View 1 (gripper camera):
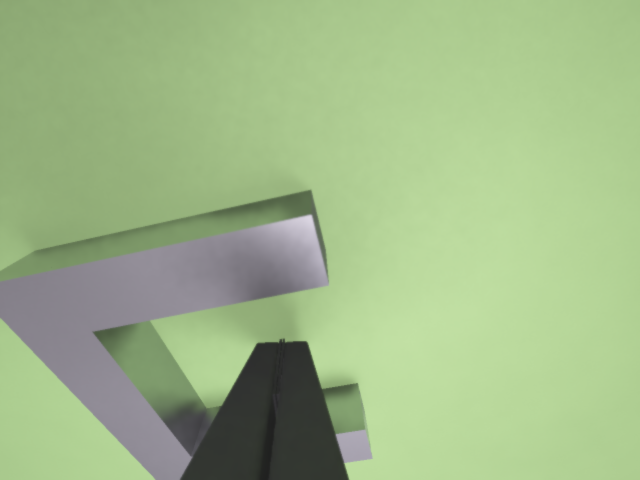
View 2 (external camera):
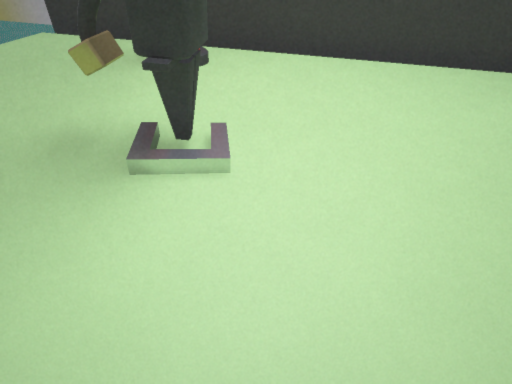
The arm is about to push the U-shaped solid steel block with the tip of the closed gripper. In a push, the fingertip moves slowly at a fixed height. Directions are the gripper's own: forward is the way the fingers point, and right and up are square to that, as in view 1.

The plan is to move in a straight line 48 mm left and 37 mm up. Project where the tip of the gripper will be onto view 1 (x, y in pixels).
(57, 246)

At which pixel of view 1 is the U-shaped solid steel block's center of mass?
(199, 371)

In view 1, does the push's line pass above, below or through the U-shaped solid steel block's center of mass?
Above it

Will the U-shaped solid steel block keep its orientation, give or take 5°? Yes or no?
No
